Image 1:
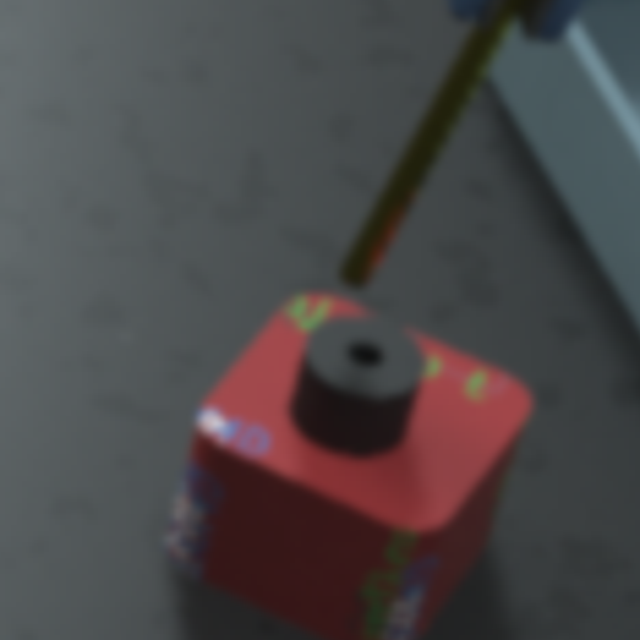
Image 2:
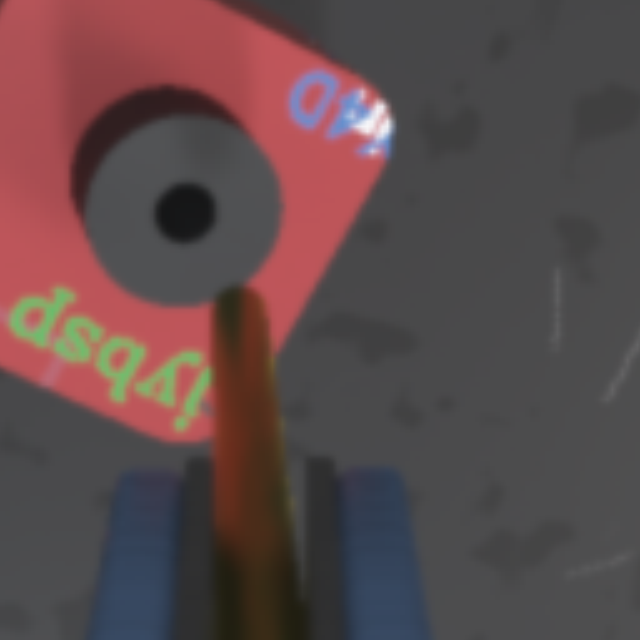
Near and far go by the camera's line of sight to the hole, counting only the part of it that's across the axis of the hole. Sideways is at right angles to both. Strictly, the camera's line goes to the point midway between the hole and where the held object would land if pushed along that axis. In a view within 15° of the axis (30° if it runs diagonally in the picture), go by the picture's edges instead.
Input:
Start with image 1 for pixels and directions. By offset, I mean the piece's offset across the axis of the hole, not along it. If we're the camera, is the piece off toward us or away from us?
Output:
away from us
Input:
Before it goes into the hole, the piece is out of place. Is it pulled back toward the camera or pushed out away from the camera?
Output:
Pushed out
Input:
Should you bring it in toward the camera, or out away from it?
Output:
In toward the camera
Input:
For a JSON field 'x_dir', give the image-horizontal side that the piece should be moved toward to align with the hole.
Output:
right
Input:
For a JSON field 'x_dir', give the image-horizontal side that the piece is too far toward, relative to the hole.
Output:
left
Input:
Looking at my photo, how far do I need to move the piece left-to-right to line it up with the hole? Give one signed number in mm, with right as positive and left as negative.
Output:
+4 mm
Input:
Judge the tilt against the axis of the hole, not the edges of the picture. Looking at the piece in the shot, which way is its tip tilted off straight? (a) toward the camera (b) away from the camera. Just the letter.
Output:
b
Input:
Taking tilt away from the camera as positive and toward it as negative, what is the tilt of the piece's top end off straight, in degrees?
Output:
-1.7°
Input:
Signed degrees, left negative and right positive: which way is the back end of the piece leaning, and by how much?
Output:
+10.3°
